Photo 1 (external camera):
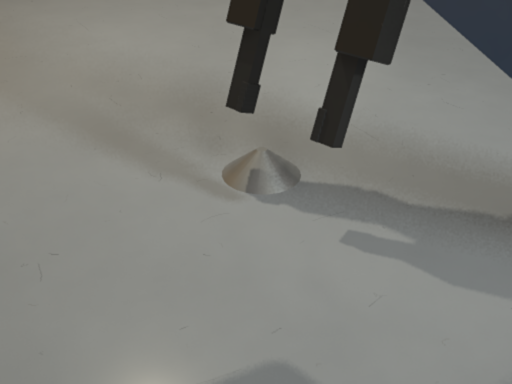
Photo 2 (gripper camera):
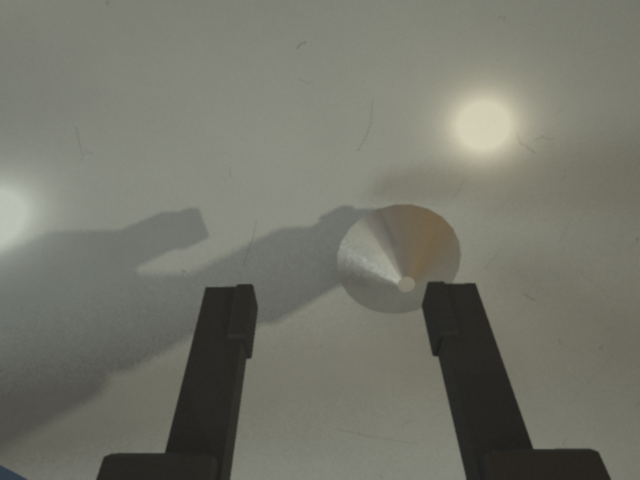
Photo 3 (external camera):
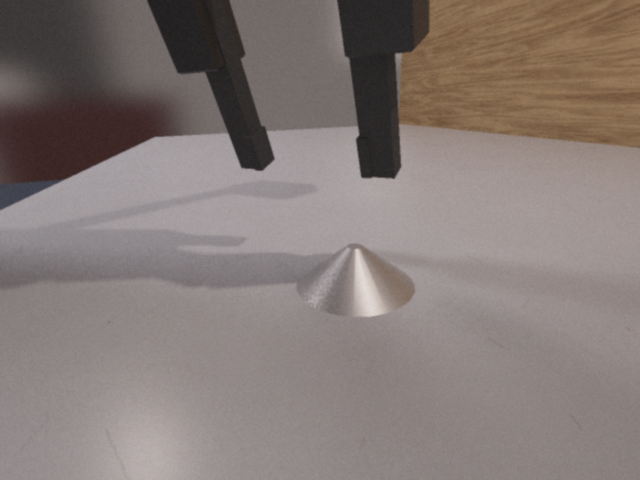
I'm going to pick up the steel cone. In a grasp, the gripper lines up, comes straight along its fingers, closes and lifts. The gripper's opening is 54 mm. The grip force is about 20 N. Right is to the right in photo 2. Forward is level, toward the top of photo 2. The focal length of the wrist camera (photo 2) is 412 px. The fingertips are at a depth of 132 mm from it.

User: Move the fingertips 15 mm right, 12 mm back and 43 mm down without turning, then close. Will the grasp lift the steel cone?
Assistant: No.

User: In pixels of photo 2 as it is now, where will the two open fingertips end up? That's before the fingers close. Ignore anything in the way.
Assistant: [307, 265] and [433, 263]

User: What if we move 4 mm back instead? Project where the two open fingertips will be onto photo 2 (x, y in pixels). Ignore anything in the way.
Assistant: [256, 305] and [422, 303]

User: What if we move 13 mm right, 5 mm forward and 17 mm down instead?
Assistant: [299, 256] and [452, 254]

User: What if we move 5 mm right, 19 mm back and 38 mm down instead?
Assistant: [282, 285] and [409, 283]

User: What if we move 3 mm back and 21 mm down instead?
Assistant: [263, 272] and [409, 270]
